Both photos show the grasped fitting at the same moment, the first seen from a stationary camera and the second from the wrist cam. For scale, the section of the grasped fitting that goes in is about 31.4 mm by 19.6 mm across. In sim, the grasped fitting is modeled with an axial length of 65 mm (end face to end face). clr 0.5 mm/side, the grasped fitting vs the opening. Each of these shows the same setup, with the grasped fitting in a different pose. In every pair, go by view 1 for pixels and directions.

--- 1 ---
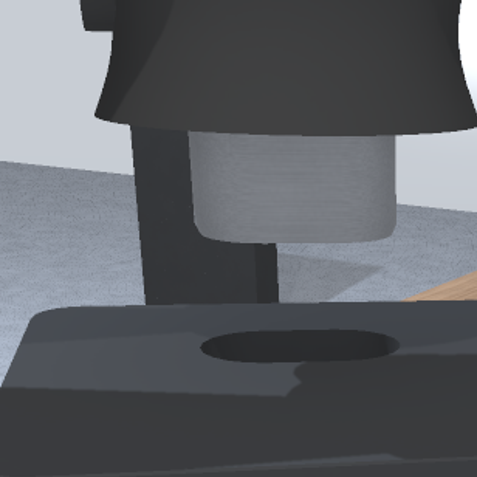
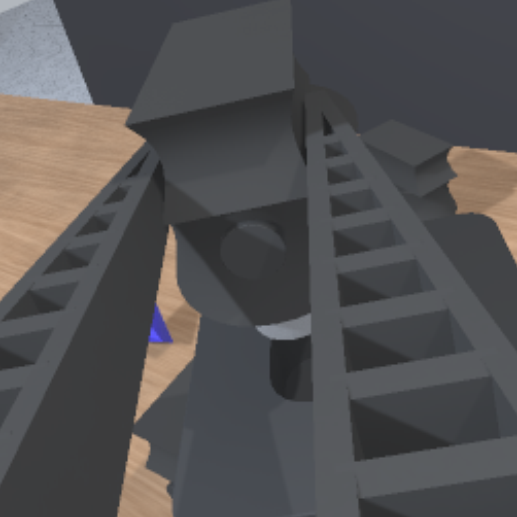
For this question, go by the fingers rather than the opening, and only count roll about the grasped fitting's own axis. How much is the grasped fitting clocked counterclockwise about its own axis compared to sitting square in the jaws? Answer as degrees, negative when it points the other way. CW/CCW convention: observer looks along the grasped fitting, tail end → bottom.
0
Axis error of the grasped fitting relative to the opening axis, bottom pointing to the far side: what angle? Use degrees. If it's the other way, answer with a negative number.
0
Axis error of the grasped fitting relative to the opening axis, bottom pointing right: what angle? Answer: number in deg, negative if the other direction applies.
0
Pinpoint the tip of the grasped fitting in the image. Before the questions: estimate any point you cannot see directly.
(297, 232)

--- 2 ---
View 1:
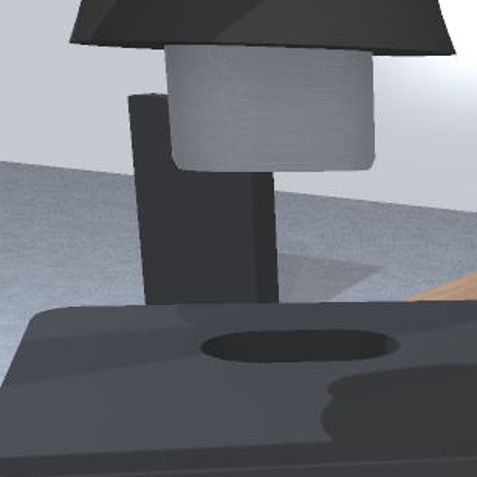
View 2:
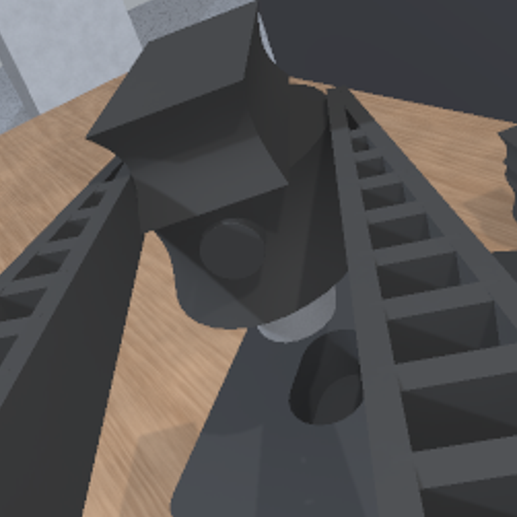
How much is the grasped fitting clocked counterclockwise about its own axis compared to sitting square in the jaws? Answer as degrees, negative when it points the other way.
0
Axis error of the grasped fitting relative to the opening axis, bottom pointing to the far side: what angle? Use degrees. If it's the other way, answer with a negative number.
-4
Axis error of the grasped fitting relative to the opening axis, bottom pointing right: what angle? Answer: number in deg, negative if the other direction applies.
0
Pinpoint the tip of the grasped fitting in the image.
(276, 168)

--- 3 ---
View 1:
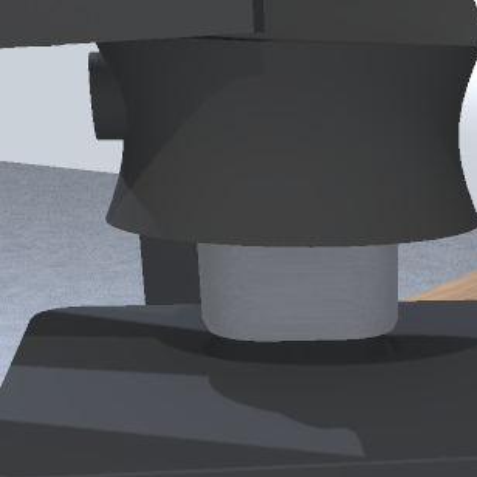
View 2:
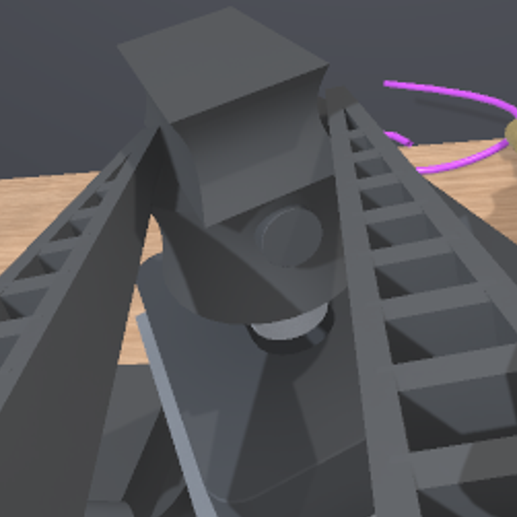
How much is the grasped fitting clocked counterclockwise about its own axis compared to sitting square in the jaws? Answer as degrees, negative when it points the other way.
+22
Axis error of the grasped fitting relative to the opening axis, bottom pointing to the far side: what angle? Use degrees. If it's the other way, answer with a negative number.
0
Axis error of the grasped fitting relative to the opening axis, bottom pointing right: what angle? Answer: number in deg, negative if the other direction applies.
0
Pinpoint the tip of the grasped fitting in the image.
(302, 326)

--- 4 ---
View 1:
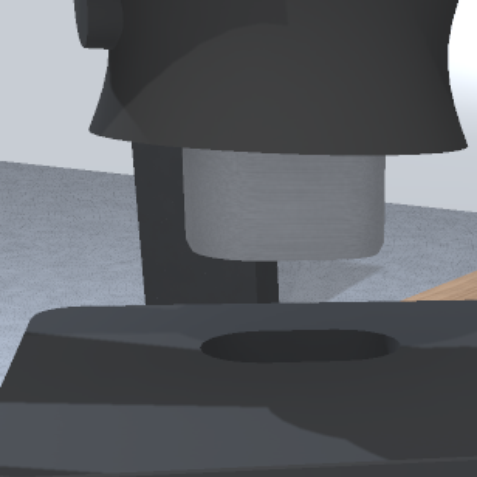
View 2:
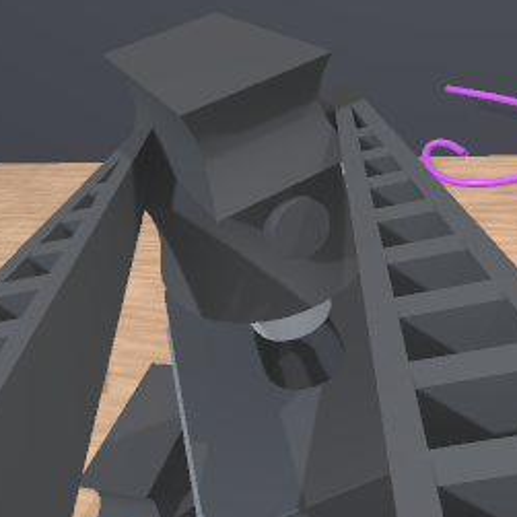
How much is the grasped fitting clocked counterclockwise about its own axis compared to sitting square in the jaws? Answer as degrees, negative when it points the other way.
+27
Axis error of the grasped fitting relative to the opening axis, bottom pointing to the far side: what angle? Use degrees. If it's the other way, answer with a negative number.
-1
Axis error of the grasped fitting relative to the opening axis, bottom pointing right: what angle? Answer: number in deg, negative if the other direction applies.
-2
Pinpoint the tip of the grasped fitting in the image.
(287, 249)

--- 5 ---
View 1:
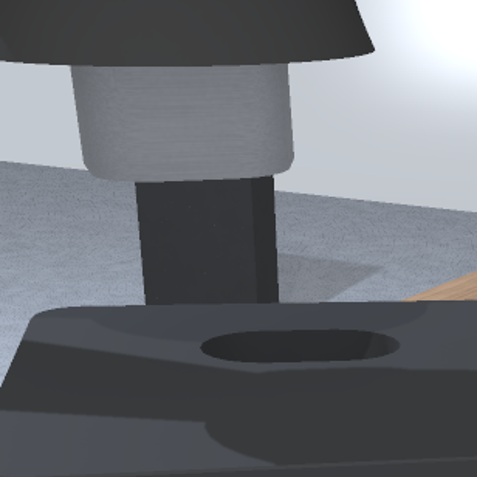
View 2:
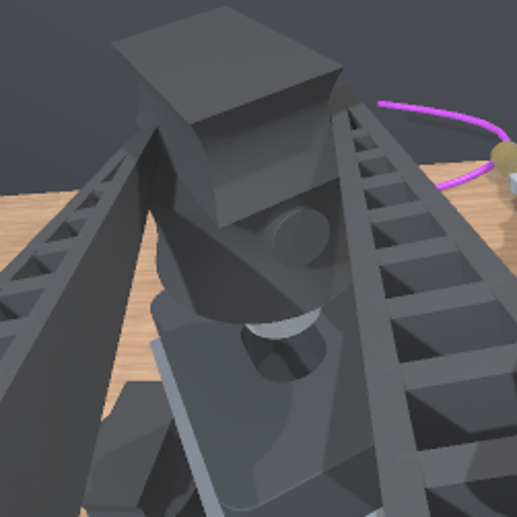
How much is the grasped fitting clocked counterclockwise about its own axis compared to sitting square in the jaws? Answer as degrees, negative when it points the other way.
+26
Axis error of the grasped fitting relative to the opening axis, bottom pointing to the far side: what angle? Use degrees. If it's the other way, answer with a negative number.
+2
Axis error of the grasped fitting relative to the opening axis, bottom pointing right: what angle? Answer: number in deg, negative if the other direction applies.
+2
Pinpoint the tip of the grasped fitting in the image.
(192, 169)
